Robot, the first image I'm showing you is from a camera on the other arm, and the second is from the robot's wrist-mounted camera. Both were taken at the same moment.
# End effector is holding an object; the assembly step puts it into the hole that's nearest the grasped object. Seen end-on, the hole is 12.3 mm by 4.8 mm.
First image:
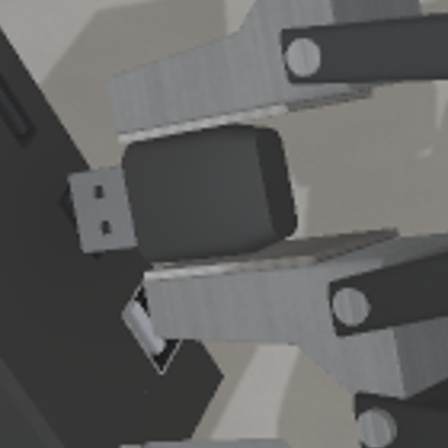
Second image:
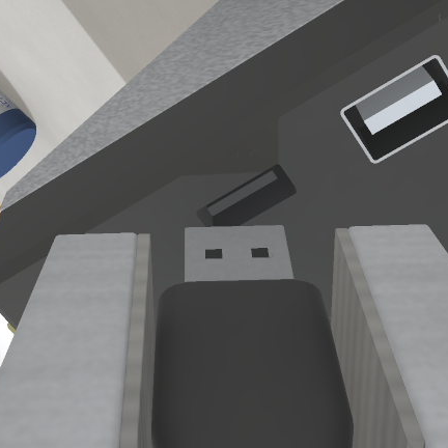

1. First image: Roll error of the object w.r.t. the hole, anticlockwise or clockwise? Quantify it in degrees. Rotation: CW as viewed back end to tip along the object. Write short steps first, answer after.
Across its tip, its midline runs from x=76, y=173 to x=91, y=251
Matched to the hole, that would run from x=63, y=181 to x=104, y=241
So it's rolled about 32° clockwise
So: clockwise, 32 deg
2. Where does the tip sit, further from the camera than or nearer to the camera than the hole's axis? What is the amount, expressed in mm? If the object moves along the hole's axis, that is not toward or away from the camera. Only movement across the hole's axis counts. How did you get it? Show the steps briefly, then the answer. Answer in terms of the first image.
The first image: tip at x=84, y=212, hole at x=84, y=222
The second image: tip at x=234, y=240, hole at x=246, y=202
Let g be the gap along the axis, d the offset away from the first image's camera, and s the offset downward in the first image
s ≈ -1.5 mm
In the first image it looks 0.2 mm out along the axis: 0.76 g + 0.65 d = 0.2
In the second image it looks 4.4 mm out along the axis: 0.5 g - 0.85 d + 0.17 s = 4.4
Solving: g = 3.3 mm, d = -3.5 mm
So: nearer, 3.5 mm
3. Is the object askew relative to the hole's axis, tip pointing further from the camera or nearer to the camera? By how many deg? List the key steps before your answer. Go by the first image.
Tip at x=84, y=212
30 mm back along its center line: x=244, y=187
If it were straight, that would be at x=251, y=188
The difference has a component of 5.9 px nearer to the camera
At about 4.2 px/mm, that's 5.9 / 4.2 = 1.4 mm
Its back end leans asin(1.4 / 30) = 3° that way, so its tip points further from the camera
So: further, 3 deg
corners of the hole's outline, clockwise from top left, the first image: x=71, y=182, x=110, y=241, x=97, y=262, x=57, y=202
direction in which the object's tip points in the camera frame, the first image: [-0.65, 0.14, 0.75]
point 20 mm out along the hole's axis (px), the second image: x=261, y=301
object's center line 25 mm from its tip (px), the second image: x=248, y=397
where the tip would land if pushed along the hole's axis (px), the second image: x=232, y=226
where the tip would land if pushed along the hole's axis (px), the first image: x=68, y=214
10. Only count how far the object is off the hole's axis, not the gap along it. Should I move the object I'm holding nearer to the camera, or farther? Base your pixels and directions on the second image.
I should move it nearer.
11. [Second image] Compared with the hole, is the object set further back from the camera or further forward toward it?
Further back
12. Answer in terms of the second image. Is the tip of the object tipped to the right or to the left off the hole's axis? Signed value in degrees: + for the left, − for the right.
-1
